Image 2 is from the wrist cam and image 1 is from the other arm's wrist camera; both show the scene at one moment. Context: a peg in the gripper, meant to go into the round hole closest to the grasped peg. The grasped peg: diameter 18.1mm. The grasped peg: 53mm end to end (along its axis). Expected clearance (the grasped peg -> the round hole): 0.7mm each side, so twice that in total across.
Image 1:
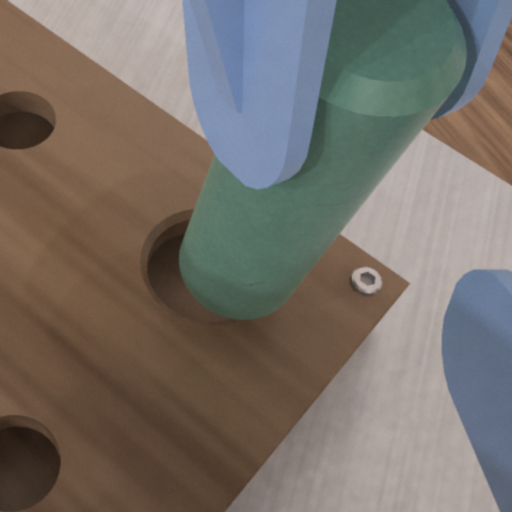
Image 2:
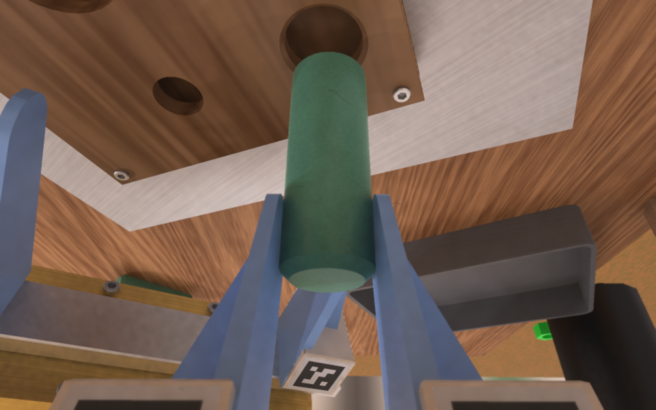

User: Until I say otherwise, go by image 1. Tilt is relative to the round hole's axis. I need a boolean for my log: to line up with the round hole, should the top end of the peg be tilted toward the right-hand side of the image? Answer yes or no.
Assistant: no

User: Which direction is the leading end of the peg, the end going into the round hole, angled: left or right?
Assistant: left

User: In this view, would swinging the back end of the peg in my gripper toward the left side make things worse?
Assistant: No

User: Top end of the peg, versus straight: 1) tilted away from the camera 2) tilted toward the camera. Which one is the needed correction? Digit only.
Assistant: 1

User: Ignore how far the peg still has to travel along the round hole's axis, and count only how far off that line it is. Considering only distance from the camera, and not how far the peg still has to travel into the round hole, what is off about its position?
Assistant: It is too close to the camera

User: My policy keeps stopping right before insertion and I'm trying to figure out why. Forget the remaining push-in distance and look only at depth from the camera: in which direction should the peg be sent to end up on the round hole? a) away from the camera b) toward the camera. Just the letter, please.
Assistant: a

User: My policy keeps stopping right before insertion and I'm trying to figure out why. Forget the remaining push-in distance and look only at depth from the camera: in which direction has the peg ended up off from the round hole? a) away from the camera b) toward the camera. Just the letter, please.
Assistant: b

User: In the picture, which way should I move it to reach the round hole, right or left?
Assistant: left

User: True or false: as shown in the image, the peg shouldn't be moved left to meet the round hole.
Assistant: False

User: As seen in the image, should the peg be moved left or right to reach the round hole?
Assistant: Left
